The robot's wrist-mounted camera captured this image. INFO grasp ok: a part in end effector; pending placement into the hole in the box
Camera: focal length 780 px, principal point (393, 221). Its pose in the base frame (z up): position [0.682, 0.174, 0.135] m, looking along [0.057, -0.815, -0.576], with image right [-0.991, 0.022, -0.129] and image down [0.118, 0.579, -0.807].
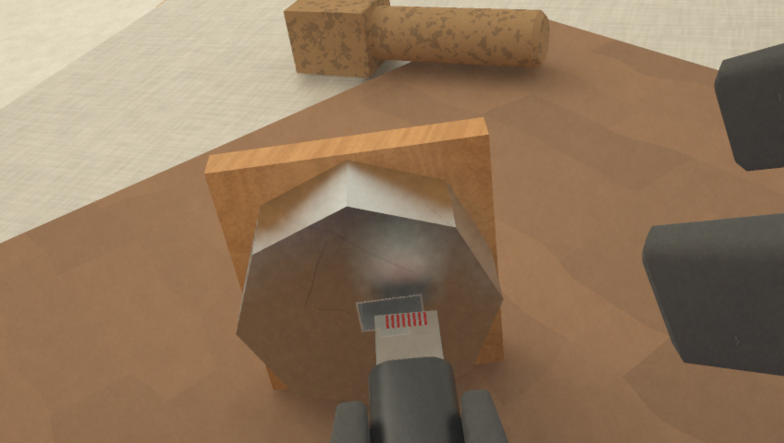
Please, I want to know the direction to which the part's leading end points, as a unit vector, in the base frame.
[0.03, -1.00, 0.00]
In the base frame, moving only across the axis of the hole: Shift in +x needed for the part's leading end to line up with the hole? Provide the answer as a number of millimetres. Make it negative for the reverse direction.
2.8
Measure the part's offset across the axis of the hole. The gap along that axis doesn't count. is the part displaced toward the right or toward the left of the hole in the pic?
toward the right
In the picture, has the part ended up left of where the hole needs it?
No
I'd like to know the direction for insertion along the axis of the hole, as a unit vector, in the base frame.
[0.03, -1.00, 0.00]
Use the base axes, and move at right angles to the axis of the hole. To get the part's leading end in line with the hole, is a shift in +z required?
no
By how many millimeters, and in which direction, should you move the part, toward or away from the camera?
1.1 mm away from the camera
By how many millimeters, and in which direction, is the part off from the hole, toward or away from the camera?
1.1 mm toward the camera
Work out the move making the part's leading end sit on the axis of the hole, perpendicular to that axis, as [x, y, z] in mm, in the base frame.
[2.8, 0.1, -0.9]
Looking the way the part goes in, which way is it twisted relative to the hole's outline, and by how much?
Clockwise, 3°
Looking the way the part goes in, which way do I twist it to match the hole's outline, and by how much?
Counterclockwise, 3°
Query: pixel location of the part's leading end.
(406, 325)
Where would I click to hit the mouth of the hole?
(391, 313)
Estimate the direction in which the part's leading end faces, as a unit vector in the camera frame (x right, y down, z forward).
[-0.05, -0.58, 0.82]
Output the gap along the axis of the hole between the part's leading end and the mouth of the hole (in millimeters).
4.9 mm
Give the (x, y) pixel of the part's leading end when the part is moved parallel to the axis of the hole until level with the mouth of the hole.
(405, 307)
